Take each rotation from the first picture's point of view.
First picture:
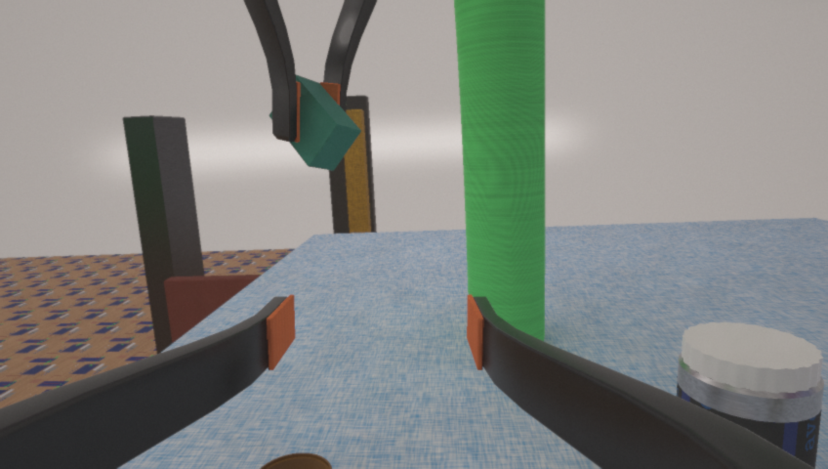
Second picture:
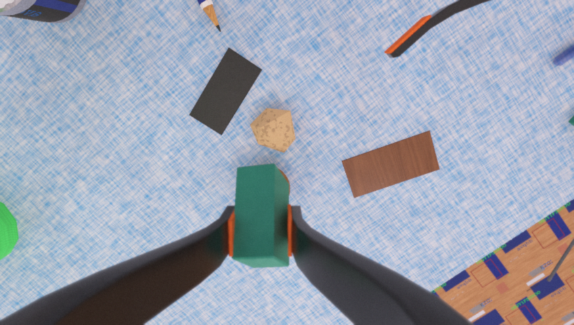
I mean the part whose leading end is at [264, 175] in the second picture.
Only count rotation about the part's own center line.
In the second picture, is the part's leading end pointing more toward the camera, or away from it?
Away

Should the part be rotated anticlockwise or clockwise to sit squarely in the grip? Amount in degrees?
Anticlockwise, 15°

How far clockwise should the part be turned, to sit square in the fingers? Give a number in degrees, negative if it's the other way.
-15
